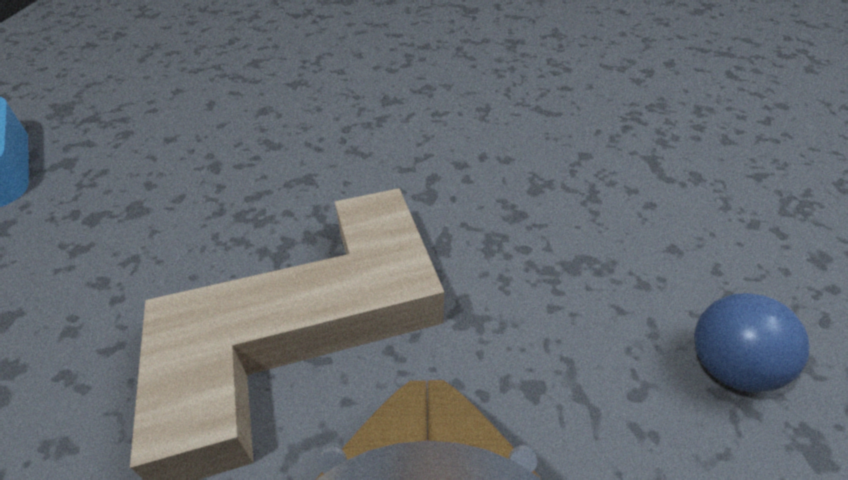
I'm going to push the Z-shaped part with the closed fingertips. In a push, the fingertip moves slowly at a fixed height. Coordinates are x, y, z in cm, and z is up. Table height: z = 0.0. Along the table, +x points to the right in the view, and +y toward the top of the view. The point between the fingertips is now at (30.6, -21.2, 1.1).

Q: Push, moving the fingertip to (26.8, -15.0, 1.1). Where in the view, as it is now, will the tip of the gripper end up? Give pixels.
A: (332, 252)

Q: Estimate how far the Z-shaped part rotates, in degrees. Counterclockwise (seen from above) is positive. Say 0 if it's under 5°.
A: 37

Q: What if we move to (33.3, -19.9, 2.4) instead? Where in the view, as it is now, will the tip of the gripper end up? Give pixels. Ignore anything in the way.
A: (511, 338)

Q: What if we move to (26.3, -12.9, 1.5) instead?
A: (326, 210)

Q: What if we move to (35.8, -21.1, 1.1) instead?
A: (590, 390)
